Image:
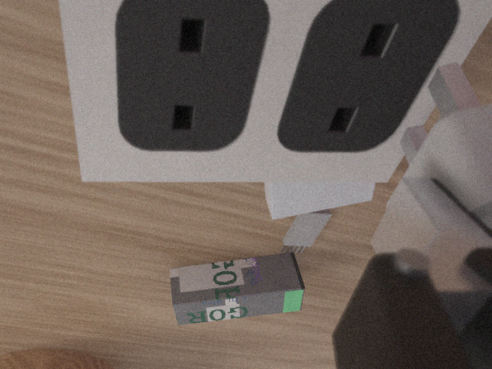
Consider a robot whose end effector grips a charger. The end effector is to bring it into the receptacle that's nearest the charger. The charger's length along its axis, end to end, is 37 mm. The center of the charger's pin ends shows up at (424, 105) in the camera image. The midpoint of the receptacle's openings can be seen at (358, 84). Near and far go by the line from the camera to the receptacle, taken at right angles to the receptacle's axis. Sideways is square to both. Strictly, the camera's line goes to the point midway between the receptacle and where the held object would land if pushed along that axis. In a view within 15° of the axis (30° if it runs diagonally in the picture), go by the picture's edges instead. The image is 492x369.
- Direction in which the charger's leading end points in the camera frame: [-0.10, -0.91, 0.40]

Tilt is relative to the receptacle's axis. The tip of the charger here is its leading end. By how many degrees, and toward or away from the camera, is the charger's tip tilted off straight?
13.6 degrees, toward the camera.

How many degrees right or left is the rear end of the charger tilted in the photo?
9.6° left.

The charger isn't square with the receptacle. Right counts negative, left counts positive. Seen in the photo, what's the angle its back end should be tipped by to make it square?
-9.6°

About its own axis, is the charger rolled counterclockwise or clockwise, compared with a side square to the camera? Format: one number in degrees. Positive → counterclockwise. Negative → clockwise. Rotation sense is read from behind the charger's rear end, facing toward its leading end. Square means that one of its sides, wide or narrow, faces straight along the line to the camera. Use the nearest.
-28.6
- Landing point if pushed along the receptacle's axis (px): (408, 86)

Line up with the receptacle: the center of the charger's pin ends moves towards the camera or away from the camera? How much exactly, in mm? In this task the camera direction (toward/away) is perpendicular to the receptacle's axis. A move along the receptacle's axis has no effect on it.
Towards, 11 mm

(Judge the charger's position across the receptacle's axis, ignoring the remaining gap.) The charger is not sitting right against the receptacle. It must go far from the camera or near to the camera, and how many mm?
Near to the camera, by 11 mm.

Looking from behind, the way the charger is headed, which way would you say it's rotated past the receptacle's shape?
Counterclockwise.

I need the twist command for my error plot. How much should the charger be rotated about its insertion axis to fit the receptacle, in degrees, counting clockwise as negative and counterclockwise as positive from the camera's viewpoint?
-17.4°
